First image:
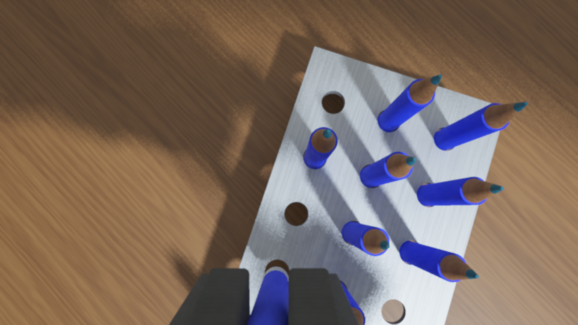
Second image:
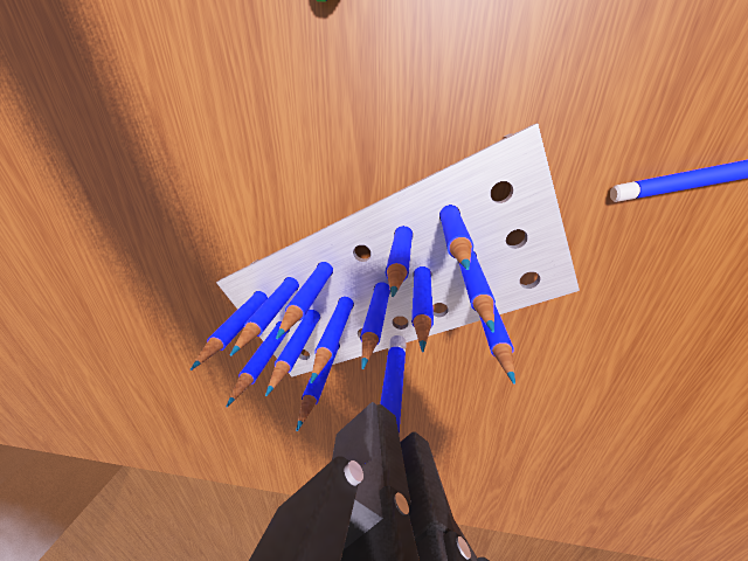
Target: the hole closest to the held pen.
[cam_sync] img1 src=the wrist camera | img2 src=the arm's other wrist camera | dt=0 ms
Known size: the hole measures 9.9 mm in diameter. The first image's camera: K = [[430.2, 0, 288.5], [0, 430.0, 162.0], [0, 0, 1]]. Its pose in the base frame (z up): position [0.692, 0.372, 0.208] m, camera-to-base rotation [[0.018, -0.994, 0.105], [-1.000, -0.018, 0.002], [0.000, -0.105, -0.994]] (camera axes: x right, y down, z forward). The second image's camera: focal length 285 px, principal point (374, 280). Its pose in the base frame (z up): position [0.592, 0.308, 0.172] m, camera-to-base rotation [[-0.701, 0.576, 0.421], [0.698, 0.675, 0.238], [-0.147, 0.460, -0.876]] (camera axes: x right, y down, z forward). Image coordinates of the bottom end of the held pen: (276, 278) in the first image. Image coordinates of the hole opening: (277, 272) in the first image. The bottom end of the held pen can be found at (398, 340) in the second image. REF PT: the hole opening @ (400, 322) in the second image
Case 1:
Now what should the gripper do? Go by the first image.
It's lined up and straight, so push it straight in.
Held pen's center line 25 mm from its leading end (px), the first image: (273, 292)
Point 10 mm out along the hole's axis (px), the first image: (276, 275)
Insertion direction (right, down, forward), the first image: [0.00, 0.11, 0.99]
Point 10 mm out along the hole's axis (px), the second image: (399, 333)
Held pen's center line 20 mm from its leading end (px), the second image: (395, 367)
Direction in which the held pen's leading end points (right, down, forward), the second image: [0.15, -0.46, 0.88]
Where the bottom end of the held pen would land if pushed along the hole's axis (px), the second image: (400, 322)
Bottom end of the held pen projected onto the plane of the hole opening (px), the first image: (277, 272)
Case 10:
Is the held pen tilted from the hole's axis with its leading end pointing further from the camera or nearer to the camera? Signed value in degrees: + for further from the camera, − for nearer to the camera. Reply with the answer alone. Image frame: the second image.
0
